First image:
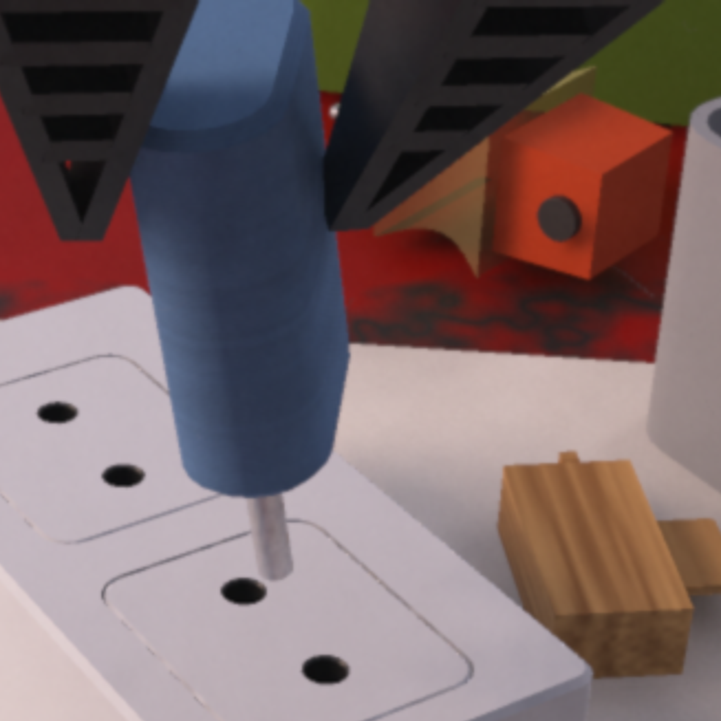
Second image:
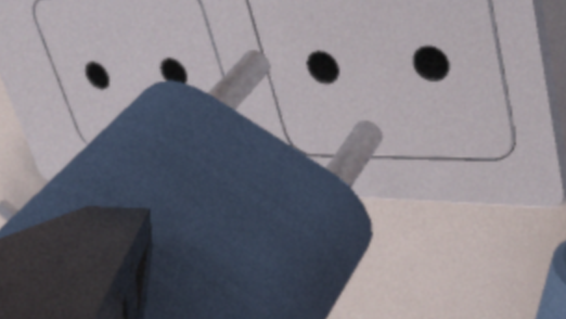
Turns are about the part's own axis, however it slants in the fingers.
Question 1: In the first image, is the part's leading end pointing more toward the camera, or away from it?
away
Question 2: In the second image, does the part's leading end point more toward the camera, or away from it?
away
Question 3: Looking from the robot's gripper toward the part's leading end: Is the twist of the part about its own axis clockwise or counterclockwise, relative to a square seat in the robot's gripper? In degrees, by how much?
clockwise, 26°
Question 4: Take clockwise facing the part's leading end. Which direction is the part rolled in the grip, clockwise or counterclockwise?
counterclockwise
